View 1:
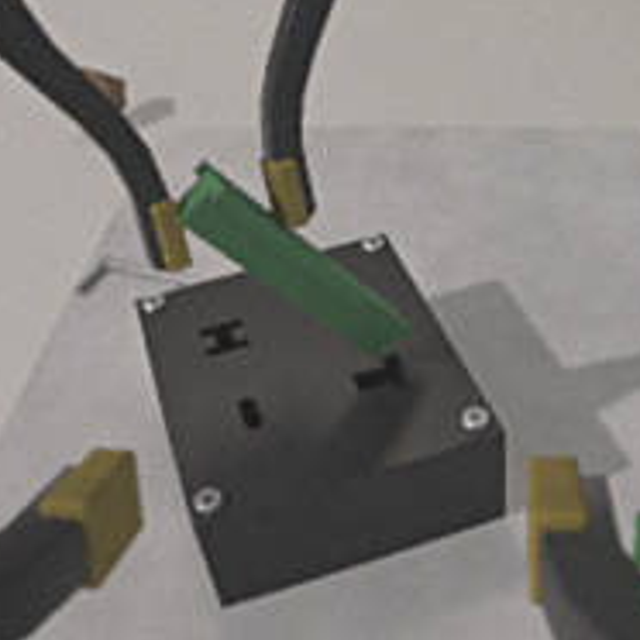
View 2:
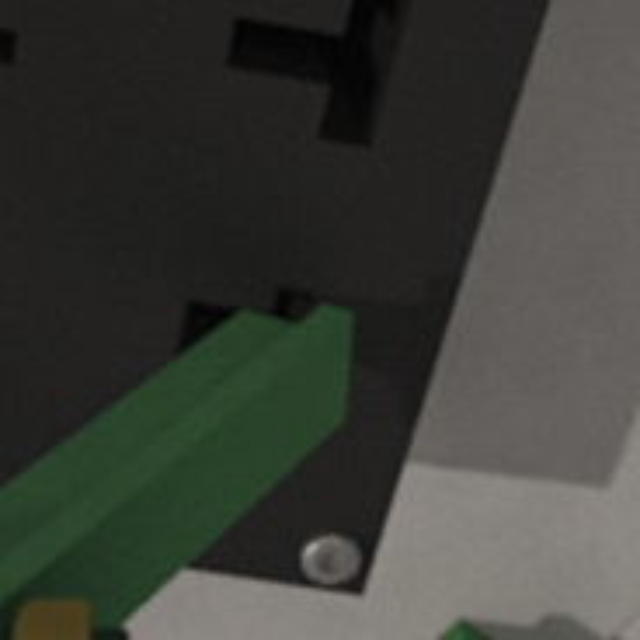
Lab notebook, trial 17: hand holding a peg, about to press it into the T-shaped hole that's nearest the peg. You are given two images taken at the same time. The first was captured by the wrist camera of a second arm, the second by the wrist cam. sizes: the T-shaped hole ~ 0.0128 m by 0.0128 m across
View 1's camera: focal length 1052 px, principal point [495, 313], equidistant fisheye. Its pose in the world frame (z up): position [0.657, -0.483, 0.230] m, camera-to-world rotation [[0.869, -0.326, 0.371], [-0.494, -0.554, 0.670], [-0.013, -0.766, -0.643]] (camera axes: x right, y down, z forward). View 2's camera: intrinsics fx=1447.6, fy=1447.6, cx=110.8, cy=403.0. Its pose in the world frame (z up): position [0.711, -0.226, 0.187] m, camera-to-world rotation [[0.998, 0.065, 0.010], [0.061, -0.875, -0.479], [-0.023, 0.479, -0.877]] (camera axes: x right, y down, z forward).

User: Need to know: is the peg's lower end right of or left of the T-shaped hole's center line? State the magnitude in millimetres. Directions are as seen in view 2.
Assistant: right, 5 mm

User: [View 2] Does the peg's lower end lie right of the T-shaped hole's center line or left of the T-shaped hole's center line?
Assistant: right

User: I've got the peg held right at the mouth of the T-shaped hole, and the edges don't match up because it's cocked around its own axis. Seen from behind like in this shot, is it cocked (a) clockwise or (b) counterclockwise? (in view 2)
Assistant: b

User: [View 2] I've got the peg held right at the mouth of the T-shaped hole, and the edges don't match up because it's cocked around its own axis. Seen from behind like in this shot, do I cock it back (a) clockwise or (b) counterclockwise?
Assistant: a

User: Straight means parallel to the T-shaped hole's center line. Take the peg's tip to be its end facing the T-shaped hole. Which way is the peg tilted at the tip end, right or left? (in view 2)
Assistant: Right

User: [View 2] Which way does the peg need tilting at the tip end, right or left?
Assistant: Left

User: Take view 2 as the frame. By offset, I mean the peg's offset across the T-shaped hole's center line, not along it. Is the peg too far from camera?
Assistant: No

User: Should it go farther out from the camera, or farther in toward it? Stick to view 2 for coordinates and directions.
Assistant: Farther out from the camera, 2 mm.
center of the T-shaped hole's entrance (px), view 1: [380, 375]
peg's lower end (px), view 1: [388, 337]
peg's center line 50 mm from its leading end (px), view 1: [269, 250]
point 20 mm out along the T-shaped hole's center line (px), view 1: [373, 316]
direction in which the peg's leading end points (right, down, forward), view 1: [0.46, 0.41, 0.79]
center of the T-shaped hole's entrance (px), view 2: [243, 339]
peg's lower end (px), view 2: [296, 349]
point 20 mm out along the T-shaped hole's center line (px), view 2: [254, 430]
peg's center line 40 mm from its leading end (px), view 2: [62, 540]
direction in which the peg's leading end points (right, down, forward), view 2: [0.58, -0.43, 0.69]
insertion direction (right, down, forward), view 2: [0.02, -0.48, 0.88]
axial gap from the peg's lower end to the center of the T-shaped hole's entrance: 8 mm
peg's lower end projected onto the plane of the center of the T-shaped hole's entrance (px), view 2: [289, 314]
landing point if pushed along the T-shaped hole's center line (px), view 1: [391, 361]

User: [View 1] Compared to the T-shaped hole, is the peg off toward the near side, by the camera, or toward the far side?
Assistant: Toward the far side, 5 mm.

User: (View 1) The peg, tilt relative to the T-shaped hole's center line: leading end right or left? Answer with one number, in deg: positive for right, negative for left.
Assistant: 30
